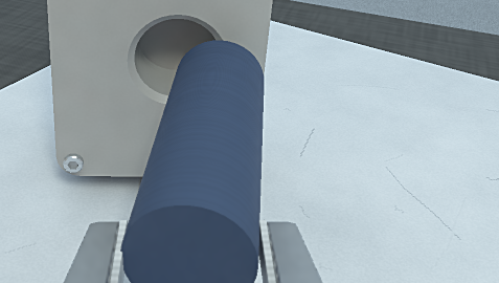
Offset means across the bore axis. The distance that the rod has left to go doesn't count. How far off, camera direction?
3 mm too far from the camera.
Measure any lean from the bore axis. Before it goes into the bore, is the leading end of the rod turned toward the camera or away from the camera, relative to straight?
away
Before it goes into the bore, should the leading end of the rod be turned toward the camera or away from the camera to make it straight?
toward
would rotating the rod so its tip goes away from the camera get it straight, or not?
no
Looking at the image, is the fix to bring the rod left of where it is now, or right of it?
The fix is to bring it left.
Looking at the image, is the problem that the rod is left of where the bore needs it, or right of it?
It's right of it.
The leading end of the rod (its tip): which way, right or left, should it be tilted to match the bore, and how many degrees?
Left, 8.9°
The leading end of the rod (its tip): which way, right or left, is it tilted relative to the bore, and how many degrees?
Right, 8.9°
